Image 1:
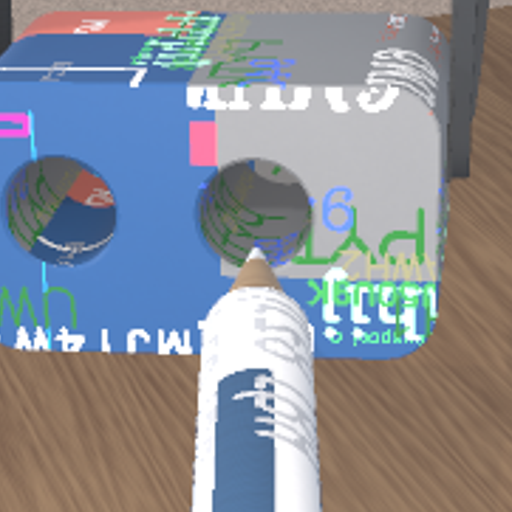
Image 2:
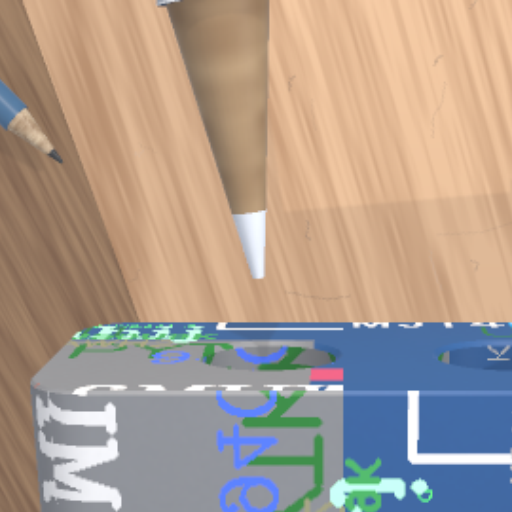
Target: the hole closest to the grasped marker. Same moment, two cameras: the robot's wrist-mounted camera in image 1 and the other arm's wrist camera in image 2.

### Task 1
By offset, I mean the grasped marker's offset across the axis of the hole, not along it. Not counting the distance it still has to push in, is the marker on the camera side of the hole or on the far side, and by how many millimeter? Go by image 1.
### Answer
On the far side, 1 mm.

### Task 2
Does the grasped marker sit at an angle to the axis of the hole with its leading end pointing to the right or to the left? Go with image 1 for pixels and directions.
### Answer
Left

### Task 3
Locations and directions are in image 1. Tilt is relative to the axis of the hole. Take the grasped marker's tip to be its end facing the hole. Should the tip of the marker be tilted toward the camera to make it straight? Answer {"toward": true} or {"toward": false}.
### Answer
{"toward": true}

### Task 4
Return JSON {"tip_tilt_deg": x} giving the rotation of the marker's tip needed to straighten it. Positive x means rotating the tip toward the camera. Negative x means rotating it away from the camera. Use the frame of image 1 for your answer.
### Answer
{"tip_tilt_deg": 3}
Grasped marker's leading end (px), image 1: [256, 252]
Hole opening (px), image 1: [255, 217]
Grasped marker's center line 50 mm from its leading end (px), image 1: [256, 432]
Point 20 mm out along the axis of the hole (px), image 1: [233, 276]
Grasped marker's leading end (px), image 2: [258, 277]
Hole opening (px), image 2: [269, 354]
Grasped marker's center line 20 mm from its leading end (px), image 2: [228, 69]
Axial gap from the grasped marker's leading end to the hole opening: 8 mm
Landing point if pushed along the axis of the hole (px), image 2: [260, 351]
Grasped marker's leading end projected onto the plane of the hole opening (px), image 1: [264, 230]

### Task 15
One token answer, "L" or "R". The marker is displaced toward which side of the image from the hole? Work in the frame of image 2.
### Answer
L

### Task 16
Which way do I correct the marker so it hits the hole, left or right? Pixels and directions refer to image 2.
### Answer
right
